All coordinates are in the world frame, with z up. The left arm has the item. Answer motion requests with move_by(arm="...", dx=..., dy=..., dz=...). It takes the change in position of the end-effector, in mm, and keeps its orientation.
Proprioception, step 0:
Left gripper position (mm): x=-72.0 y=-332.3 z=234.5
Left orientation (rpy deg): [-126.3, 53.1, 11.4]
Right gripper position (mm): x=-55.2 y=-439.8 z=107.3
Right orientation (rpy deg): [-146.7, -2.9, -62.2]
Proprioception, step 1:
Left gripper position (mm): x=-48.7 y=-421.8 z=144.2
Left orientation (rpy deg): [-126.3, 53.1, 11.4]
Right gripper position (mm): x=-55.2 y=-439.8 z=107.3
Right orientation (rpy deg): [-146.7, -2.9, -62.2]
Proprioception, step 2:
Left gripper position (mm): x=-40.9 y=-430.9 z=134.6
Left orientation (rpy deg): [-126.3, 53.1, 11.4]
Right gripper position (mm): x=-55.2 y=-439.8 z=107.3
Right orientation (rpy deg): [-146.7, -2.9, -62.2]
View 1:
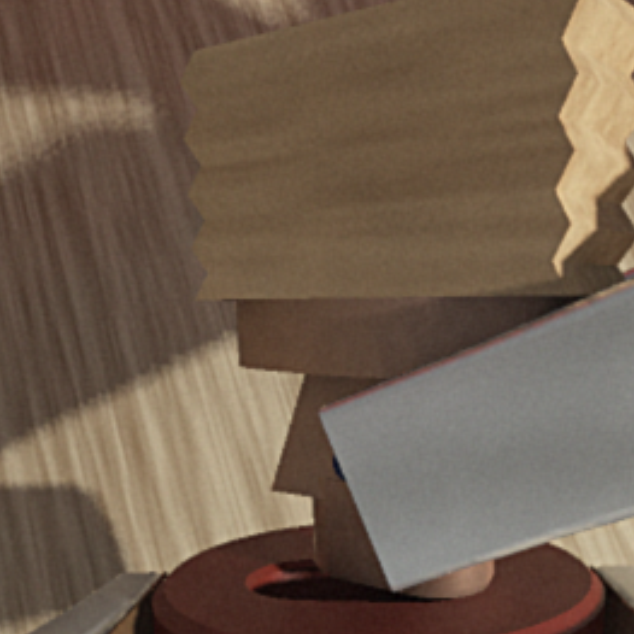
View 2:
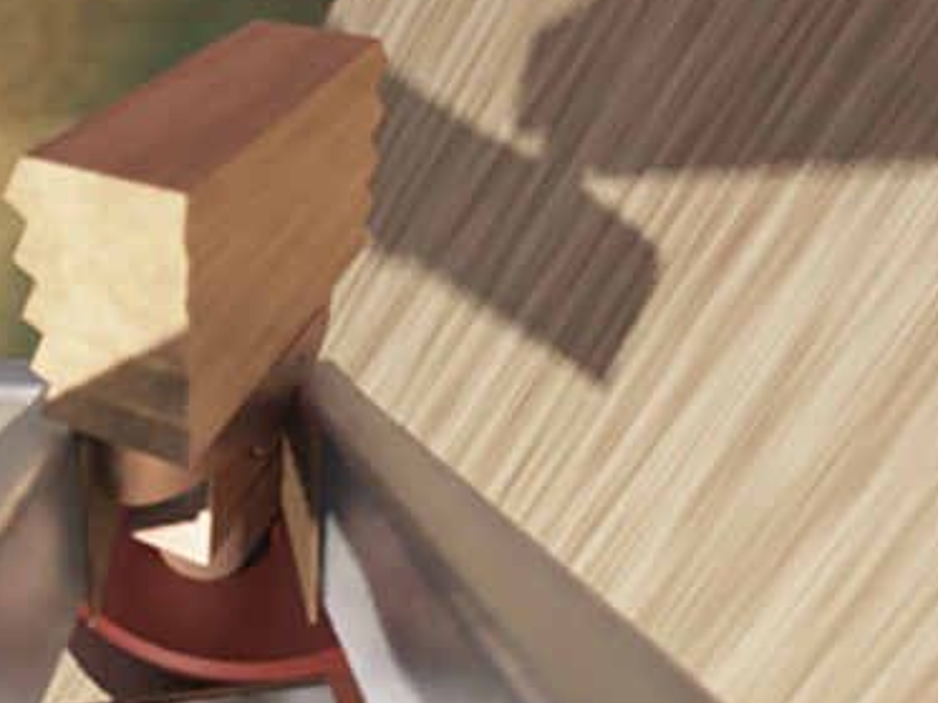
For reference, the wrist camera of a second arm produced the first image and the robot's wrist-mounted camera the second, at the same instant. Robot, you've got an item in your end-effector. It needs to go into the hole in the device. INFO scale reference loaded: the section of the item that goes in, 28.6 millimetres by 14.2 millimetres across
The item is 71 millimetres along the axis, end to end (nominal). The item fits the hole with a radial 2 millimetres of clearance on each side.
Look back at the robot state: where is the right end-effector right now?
x=-55.2 y=-439.8 z=107.3
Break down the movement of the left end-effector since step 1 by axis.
x=7.8 y=-9.1 z=-9.6
